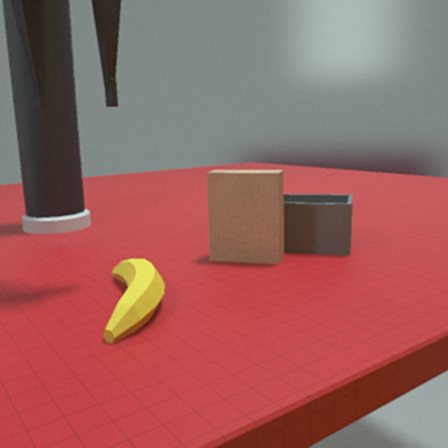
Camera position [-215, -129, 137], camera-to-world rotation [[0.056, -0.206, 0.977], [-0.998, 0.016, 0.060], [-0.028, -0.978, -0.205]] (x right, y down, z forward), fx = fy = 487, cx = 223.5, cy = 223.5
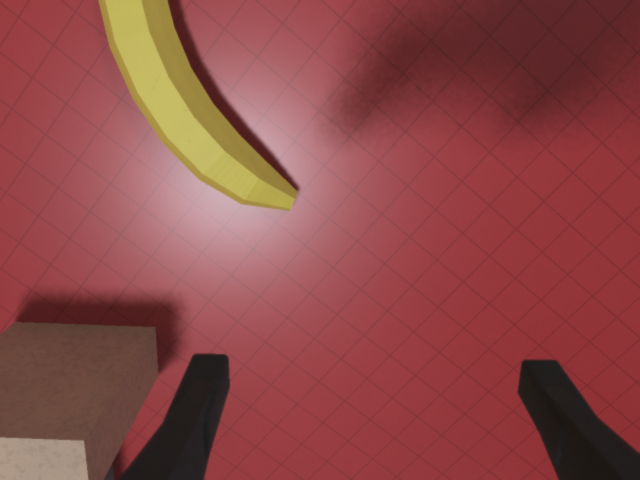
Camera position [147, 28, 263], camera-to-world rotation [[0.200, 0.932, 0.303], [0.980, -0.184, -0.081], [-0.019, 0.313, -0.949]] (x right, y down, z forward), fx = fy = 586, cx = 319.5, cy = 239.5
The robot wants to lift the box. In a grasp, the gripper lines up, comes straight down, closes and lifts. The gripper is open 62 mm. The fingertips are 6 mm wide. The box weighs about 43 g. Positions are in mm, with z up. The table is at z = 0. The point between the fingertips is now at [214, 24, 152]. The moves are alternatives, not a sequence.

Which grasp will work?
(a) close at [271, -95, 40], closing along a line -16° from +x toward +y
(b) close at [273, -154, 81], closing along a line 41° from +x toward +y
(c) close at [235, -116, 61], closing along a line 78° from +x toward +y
(a)
